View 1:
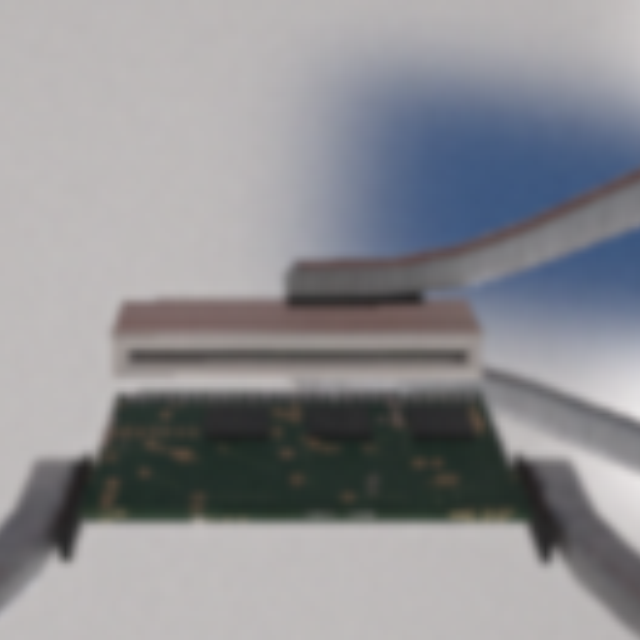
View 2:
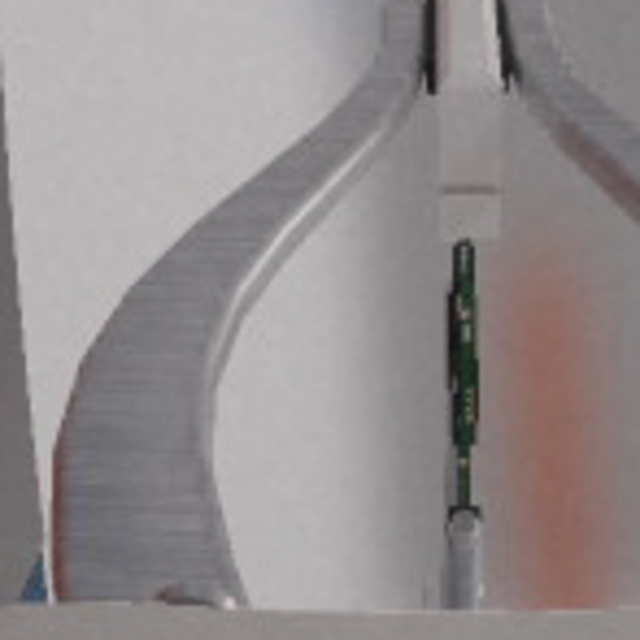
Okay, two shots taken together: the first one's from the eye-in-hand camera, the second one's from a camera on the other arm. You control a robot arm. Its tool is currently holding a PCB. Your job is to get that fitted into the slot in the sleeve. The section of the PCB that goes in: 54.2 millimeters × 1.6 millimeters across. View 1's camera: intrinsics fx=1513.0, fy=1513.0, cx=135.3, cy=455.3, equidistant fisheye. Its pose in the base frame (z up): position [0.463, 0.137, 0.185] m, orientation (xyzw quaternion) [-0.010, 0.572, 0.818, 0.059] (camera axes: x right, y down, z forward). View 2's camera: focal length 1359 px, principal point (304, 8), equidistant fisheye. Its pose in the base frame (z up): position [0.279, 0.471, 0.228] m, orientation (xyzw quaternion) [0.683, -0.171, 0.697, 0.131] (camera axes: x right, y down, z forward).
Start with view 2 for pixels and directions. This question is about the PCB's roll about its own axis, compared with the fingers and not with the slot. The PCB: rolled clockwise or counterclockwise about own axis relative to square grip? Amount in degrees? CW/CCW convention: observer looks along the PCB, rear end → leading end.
0 deg
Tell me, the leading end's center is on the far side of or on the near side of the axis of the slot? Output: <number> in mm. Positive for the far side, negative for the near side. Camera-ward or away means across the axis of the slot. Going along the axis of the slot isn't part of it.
0.0
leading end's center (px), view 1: (299, 395)
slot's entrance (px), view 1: (297, 356)
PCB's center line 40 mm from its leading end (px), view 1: (304, 495)
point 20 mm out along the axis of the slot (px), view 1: (299, 393)
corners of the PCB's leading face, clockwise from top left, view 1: (121, 391), (476, 391), (476, 401), (122, 401)
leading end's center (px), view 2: (464, 240)
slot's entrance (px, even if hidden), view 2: (465, 124)
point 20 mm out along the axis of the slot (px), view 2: (464, 235)
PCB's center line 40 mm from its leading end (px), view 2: (462, 428)
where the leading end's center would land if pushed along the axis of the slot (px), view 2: (465, 124)
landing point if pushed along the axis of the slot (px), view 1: (297, 356)
